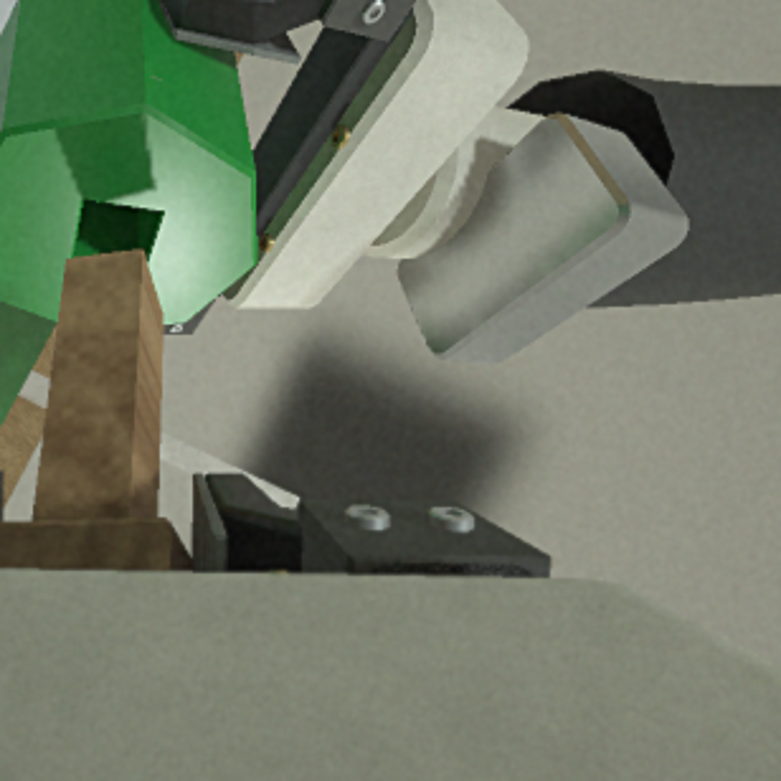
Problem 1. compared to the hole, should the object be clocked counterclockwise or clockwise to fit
clockwise

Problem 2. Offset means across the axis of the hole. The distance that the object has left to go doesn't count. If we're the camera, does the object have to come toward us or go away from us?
away from us

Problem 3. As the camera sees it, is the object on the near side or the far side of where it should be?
the near side

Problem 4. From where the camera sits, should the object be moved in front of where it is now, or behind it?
behind

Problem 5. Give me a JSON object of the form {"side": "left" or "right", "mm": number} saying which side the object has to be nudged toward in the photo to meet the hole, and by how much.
{"side": "left", "mm": 0.8}

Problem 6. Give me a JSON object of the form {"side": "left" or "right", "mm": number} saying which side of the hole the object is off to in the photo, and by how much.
{"side": "right", "mm": 0.8}

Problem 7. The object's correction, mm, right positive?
-0.8 mm

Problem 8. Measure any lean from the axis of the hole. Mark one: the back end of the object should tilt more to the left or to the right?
right

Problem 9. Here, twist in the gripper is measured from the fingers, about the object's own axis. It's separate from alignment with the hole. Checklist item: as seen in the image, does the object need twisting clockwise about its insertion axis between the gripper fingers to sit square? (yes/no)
Yes

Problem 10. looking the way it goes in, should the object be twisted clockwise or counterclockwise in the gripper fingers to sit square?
clockwise

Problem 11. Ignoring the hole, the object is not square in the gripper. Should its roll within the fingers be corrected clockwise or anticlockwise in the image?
Clockwise
